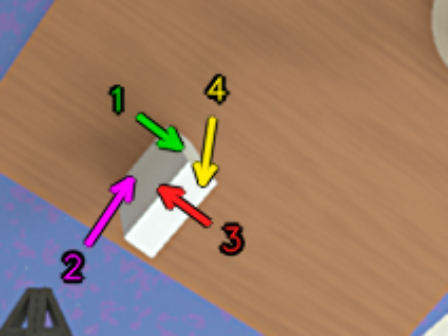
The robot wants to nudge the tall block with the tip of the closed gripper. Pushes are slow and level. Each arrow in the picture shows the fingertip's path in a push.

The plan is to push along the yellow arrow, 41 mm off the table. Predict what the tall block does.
It slides, and turns clockwise by about 20° (seen from above).

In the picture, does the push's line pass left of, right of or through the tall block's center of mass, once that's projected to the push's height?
Right of it

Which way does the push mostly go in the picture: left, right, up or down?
down
